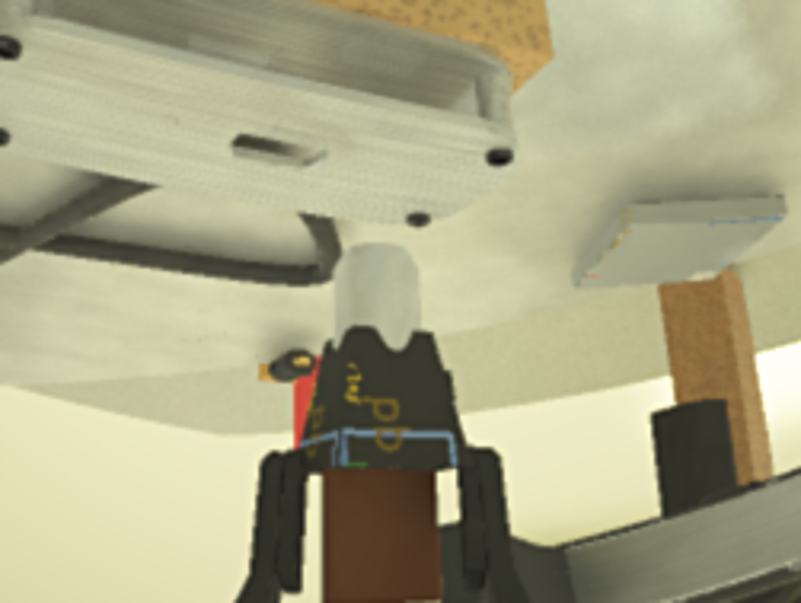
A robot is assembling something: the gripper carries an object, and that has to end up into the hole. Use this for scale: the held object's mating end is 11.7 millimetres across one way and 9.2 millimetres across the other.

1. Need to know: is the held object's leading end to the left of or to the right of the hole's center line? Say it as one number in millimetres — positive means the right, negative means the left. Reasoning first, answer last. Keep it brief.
Tip at (376,253), hole at (278,151)
Gap along the axis ≈ 12.5 mm
Pushed straight in, it lands at (374,172)
Its miss has a component of 97.0 px to the right
Scale that way ≈ 7.12 px/mm
Offset = 97.0 / 7.12 = 13.6 mm
=> +13.6
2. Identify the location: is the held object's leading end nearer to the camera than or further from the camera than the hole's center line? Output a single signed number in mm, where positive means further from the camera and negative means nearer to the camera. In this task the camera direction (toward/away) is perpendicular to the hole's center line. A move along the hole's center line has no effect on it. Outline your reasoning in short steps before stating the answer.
Tip at (376,253), hole at (278,151)
Gap along the axis ≈ 12.5 mm
Pushed straight in, it lands at (374,172)
Its miss has a component of 18.0 px further from the camera
Scale that way ≈ 3.09 px/mm
Offset = 18.0 / 3.09 = 5.8 mm
=> +5.8
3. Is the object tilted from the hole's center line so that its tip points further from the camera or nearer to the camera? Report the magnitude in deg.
0°
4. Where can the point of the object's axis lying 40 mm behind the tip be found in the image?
(381,546)
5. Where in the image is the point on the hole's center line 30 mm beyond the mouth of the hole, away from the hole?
(269,366)
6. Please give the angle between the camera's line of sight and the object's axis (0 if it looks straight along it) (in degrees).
70°
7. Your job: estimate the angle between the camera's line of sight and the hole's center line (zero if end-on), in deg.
64°
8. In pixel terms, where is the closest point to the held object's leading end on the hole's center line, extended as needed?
(274,236)
